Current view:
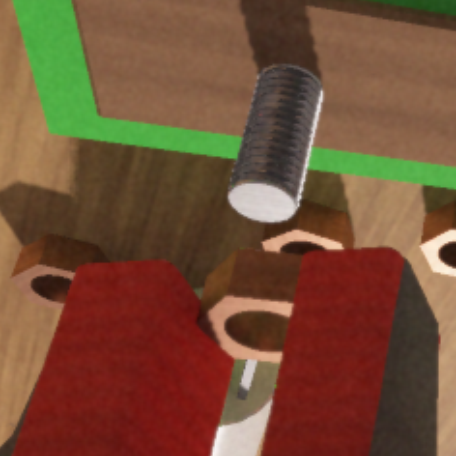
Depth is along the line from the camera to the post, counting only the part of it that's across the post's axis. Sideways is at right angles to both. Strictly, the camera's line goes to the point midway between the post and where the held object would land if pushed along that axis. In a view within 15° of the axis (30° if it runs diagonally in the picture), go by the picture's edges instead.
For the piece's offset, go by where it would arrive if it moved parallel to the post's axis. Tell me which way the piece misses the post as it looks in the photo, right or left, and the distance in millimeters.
Right, 3.5 millimeters
